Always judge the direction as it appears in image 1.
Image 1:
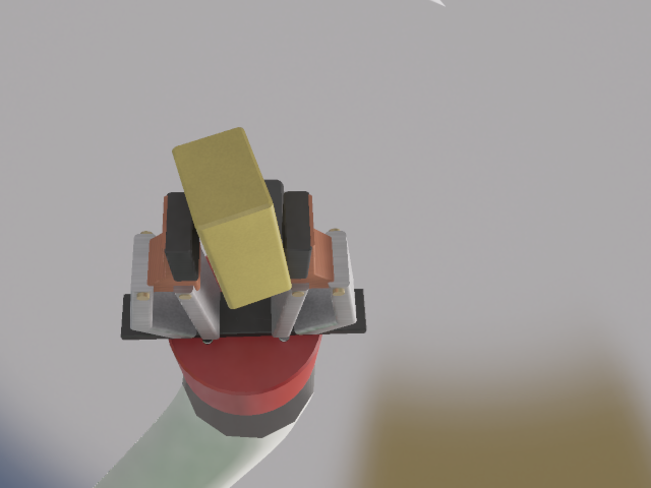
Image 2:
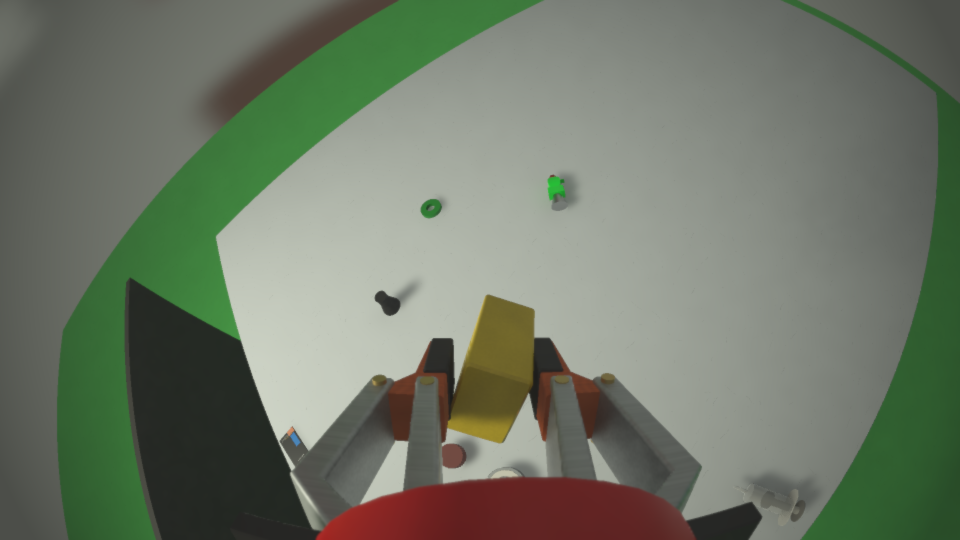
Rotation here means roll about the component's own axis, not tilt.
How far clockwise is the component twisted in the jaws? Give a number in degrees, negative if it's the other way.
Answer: -16
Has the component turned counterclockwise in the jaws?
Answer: Yes
